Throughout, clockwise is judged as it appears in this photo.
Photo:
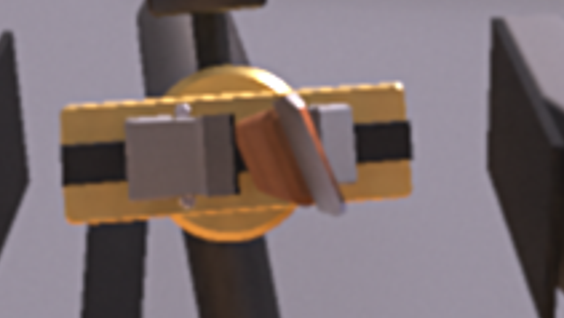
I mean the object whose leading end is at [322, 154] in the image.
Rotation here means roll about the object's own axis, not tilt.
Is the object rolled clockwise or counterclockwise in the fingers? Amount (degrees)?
Counterclockwise, 19°

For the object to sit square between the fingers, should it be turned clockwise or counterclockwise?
Clockwise
